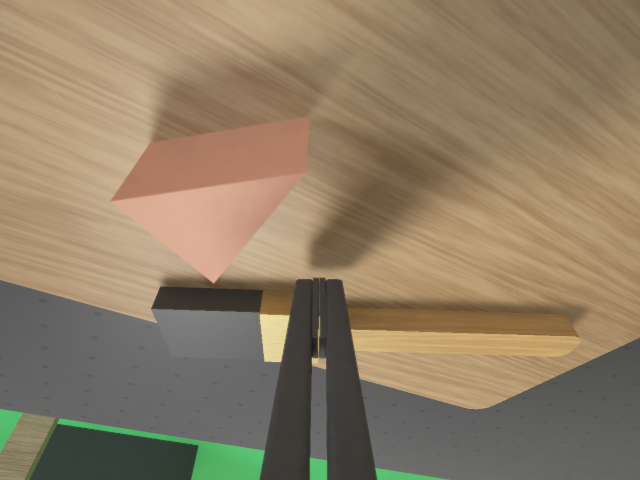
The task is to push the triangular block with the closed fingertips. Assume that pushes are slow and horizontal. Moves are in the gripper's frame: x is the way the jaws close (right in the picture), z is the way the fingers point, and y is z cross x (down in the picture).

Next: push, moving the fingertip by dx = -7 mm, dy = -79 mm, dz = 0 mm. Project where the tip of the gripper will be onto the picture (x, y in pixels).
(292, 85)

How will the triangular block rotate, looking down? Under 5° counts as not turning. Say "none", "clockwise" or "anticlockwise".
anticlockwise

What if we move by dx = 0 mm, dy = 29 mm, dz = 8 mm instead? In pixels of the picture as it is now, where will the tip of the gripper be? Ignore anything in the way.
(319, 313)

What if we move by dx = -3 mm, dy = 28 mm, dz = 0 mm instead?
(313, 328)
